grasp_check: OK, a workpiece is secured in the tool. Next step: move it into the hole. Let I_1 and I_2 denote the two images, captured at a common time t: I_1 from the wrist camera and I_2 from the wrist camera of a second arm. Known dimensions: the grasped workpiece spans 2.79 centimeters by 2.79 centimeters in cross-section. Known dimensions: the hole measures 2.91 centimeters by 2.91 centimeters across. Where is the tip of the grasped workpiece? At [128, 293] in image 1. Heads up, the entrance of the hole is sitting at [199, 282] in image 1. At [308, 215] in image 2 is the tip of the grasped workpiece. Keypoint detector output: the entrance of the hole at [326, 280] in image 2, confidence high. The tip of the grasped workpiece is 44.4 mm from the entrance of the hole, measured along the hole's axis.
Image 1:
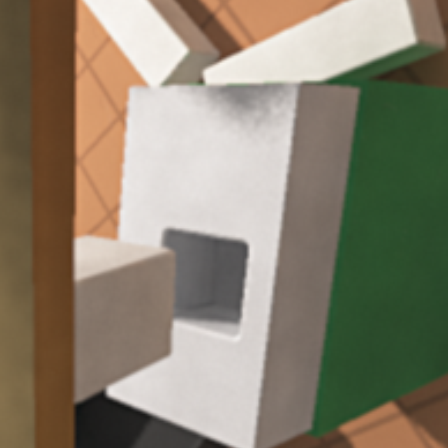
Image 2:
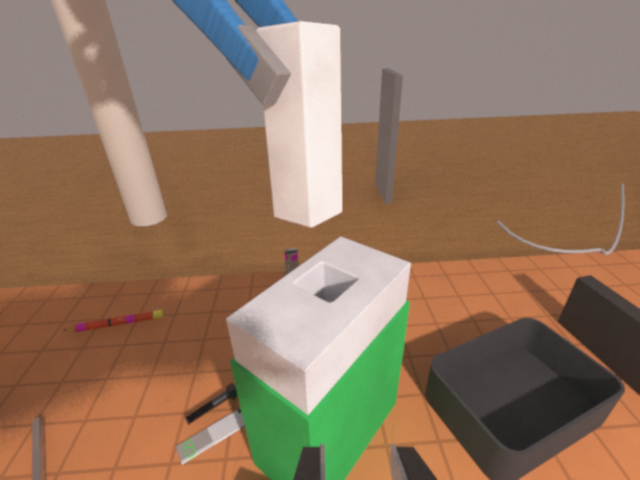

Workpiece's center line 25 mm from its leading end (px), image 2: [306, 171]

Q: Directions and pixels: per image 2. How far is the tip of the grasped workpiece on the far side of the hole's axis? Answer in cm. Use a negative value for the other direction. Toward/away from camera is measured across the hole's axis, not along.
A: 0.25

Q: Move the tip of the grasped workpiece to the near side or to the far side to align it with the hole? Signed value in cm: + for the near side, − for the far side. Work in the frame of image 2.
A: 0.25
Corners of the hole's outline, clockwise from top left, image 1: [164, 229], [248, 242], [237, 339], [156, 317]
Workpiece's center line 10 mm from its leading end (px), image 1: [105, 302]

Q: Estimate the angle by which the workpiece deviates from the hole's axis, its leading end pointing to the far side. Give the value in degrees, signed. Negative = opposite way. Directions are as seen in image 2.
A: -7

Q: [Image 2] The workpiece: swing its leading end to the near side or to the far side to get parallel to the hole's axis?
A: Far side
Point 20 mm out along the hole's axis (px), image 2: [325, 253]
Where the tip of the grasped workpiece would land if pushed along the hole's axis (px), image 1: [226, 275]
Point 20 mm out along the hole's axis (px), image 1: [158, 290]
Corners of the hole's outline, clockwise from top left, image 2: [292, 283], [322, 261], [358, 277], [330, 302]
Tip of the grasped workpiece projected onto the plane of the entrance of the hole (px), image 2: [311, 278]

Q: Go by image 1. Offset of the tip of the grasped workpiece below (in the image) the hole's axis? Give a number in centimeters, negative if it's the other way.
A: -0.06
